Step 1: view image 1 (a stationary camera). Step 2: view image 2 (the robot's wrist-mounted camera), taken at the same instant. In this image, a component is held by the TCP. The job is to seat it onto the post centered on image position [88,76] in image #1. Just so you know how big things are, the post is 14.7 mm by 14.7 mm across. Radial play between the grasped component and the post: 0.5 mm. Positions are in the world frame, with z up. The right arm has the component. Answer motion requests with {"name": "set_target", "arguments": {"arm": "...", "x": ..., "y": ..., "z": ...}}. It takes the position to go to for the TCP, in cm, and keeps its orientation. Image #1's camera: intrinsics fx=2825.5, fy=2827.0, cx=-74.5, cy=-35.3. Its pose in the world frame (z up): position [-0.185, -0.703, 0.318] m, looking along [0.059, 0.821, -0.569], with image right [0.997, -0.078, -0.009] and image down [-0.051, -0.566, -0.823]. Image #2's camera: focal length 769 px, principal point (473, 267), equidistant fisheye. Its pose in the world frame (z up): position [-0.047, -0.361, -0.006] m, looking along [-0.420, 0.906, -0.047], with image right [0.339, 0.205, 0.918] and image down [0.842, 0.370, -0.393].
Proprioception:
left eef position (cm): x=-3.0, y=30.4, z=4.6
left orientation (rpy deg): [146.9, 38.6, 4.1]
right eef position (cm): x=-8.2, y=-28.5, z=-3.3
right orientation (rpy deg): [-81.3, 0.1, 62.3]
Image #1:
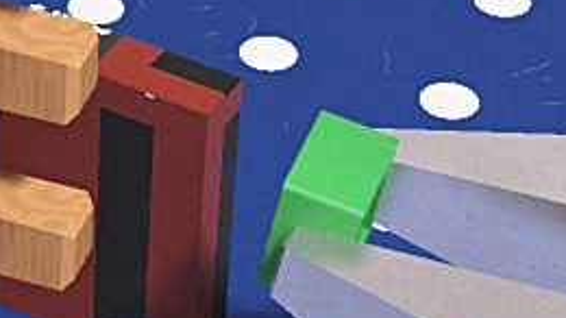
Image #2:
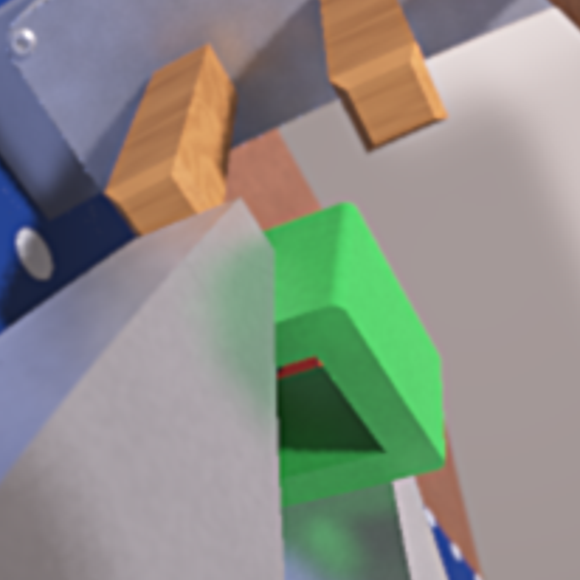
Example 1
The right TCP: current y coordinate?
-28.5
